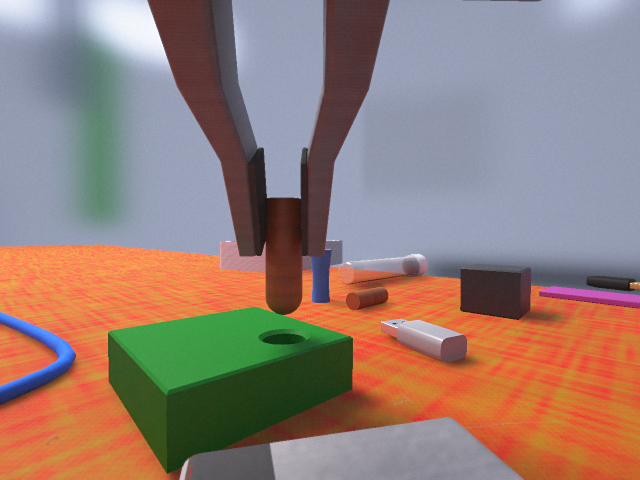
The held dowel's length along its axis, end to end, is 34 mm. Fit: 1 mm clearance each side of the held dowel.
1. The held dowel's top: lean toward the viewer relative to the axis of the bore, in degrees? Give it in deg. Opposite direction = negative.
0

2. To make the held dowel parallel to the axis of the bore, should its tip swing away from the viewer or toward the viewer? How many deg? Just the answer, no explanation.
0°

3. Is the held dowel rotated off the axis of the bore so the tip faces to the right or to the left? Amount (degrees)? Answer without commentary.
0°

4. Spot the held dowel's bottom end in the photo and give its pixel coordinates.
(283, 314)

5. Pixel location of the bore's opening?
(284, 336)

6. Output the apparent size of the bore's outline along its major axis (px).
44 px

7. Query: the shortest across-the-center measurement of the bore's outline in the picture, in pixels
13 px

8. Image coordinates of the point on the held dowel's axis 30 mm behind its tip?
(284, 211)

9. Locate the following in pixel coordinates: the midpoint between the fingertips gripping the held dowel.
(284, 241)

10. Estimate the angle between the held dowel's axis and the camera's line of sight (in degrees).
76°

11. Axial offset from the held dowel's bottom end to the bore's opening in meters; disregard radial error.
0.0069 m

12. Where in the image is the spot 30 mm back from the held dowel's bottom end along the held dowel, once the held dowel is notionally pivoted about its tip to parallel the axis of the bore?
(284, 211)

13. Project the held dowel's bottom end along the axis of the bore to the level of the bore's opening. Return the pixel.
(283, 337)
